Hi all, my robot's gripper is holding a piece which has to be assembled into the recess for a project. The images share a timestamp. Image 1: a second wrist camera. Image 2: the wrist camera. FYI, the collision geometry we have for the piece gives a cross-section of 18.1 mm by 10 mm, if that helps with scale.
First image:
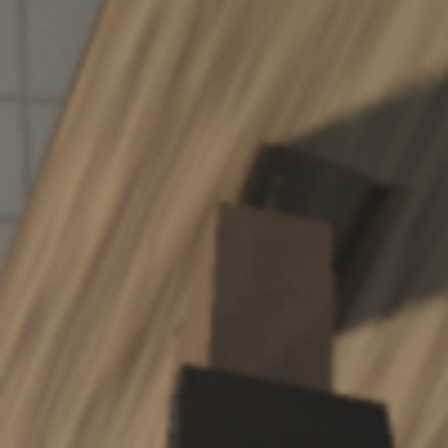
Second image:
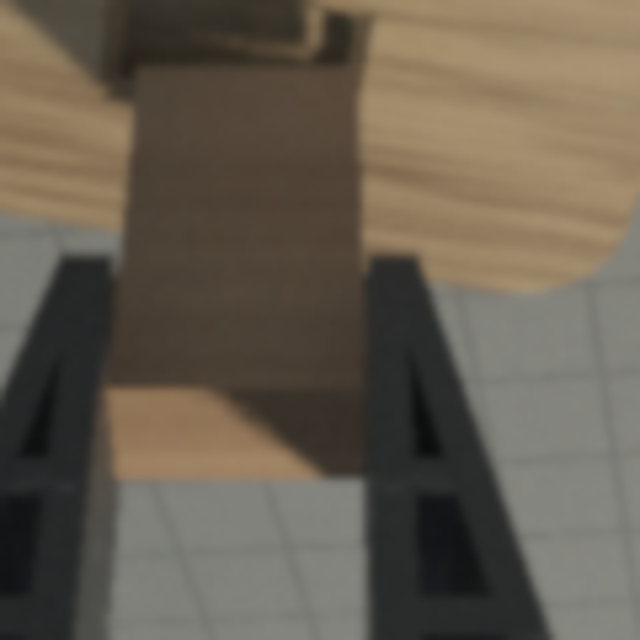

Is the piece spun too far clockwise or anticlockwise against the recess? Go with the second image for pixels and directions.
anticlockwise

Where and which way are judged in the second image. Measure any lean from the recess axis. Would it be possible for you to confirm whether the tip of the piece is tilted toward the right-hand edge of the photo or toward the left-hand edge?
It is tilted toward the left-hand edge.

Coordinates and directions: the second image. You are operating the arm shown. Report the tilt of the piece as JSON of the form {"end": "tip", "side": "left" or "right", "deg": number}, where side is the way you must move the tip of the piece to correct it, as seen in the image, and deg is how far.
{"end": "tip", "side": "right", "deg": 5}

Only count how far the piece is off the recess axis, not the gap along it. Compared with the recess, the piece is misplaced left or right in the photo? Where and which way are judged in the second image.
Right

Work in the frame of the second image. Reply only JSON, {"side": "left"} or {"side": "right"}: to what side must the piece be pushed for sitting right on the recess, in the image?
{"side": "left"}

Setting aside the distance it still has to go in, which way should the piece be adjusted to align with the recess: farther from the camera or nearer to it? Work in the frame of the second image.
Nearer

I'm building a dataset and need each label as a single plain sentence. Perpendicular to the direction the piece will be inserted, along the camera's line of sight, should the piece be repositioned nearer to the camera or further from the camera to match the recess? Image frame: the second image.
It should be repositioned nearer to the camera.

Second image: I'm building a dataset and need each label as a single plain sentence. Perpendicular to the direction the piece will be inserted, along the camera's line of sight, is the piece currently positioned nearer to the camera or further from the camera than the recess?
It is positioned further from the camera.
